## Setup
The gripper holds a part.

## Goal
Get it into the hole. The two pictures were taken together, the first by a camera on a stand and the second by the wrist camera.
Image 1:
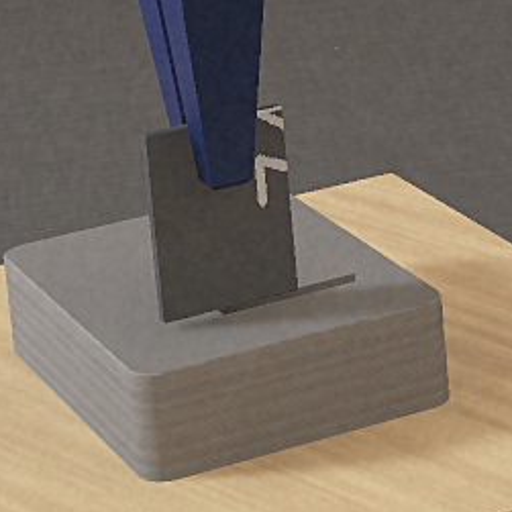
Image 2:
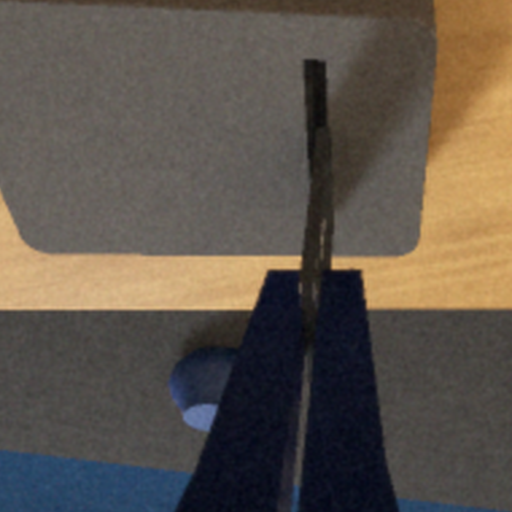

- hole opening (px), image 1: x=290, y=293
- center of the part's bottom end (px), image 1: x=229, y=305
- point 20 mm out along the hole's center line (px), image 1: x=279, y=179
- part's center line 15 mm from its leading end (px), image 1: x=221, y=218
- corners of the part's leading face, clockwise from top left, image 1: x=159, y=320, x=293, y=286, x=298, y=290, x=164, y=324
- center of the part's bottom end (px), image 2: x=326, y=178
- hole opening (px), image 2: x=316, y=123
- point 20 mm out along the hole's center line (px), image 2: x=306, y=212
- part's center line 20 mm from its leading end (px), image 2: x=317, y=269
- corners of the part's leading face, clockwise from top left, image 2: x=317, y=125, x=330, y=125, x=334, y=225, x=322, y=225
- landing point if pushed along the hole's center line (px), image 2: x=326, y=173
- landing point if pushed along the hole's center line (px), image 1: x=230, y=312
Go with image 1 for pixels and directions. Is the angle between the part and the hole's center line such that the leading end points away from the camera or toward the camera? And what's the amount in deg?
0°
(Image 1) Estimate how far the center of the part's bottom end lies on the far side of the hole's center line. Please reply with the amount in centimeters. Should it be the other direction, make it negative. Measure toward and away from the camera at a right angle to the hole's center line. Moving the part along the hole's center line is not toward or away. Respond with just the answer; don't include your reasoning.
-0.5
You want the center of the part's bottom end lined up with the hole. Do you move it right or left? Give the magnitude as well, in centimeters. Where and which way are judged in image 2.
0.3 cm left
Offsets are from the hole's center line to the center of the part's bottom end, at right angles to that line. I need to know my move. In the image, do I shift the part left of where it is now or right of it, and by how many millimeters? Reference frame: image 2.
Left of it, 3 mm
